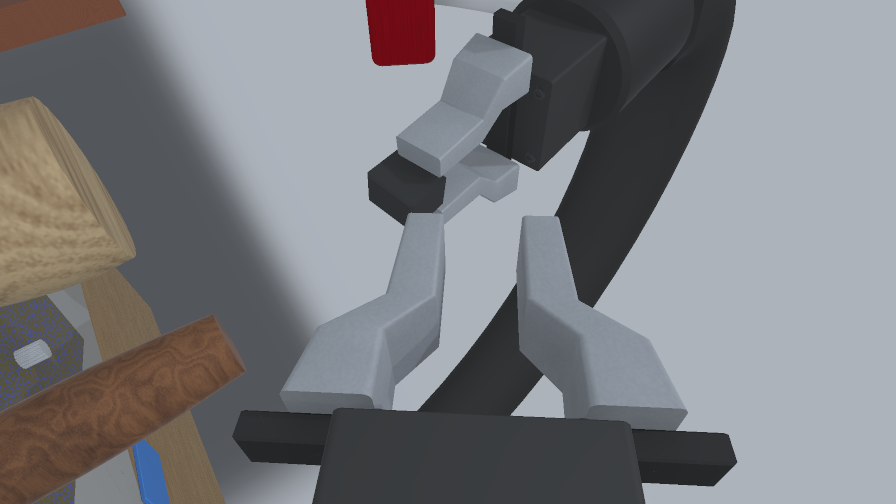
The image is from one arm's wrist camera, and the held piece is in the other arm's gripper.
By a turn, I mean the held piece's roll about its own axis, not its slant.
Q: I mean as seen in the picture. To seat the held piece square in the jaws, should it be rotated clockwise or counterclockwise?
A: counterclockwise
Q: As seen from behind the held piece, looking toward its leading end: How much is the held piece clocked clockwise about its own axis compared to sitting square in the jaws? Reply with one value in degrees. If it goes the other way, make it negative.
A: -8.3
